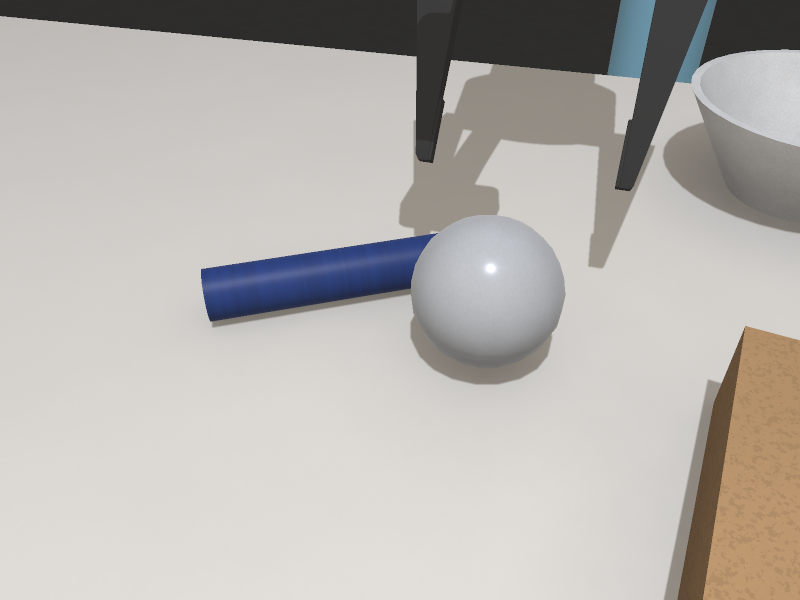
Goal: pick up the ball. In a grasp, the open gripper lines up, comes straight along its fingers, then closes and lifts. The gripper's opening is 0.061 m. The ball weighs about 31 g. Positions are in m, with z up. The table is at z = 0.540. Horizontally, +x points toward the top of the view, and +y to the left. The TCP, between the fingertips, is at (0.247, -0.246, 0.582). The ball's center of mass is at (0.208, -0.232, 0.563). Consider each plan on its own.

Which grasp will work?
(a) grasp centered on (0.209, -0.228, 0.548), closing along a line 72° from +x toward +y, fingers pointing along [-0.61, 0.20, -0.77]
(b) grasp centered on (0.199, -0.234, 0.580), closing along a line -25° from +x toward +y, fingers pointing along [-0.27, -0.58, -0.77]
(a)
